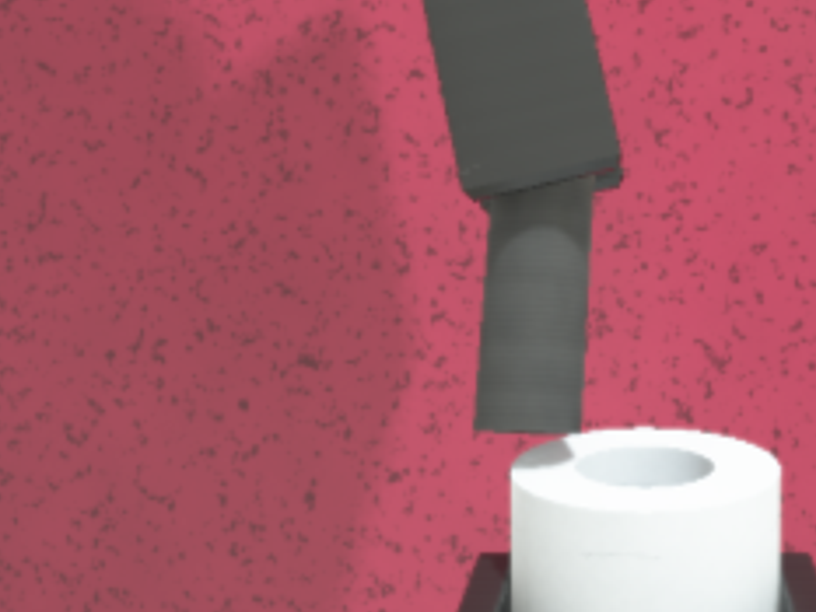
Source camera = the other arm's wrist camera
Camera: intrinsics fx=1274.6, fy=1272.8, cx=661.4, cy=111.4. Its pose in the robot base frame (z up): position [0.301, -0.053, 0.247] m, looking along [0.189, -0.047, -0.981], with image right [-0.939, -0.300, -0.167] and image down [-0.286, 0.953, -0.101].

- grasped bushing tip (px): [527, 432]
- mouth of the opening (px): [645, 466]
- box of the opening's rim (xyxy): [574, 445, 715, 488]
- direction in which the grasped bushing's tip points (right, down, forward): [-0.04, 0.96, -0.28]
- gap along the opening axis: 0.0025 m
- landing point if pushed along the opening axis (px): [527, 460]
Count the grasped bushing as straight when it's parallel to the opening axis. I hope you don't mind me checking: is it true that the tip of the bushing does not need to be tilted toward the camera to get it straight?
Yes
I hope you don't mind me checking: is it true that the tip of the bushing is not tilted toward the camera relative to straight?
No
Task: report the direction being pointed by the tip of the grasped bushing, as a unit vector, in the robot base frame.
[-0.29, 0.94, 0.18]
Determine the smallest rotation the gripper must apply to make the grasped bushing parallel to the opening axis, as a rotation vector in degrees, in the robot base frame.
[-17, -5, -1]
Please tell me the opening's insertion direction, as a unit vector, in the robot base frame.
[-0.28, 0.95, -0.13]
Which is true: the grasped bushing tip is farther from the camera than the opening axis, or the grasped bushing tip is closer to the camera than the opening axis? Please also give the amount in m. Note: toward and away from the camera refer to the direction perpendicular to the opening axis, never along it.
farther, 0.0023 m
